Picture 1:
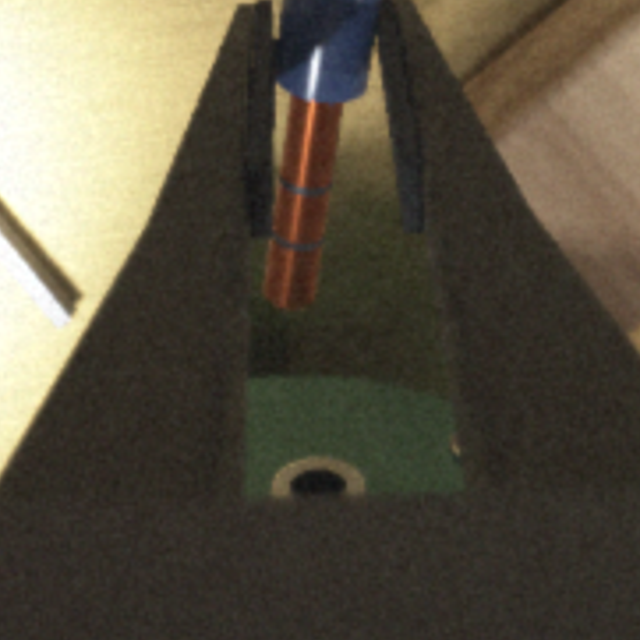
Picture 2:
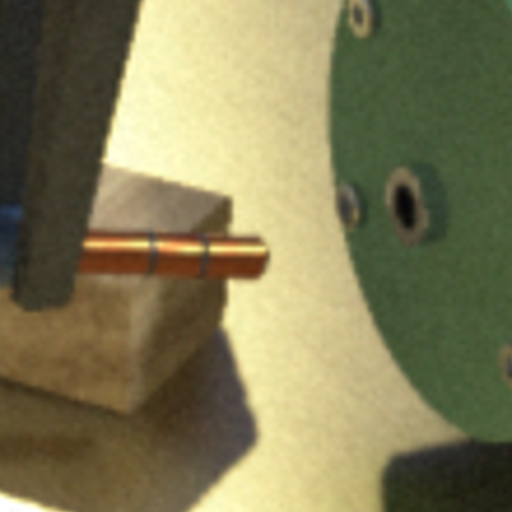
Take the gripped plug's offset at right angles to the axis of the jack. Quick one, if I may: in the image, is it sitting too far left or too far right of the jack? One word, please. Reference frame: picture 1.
left

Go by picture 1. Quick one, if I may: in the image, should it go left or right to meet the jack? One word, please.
right

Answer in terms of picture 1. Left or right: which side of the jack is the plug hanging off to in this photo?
left

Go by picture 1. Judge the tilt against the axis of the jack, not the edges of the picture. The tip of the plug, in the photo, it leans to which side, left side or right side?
left

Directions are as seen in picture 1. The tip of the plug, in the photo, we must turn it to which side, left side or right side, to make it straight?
right

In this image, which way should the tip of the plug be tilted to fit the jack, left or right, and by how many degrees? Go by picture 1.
Right, 11 degrees

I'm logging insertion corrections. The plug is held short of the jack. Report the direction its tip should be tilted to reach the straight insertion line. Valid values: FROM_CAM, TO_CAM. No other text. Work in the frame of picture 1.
TO_CAM

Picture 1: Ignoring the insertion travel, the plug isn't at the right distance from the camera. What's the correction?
Bring it closer to the camera.

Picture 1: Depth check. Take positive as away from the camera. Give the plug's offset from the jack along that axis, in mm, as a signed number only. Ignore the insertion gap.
+2.5
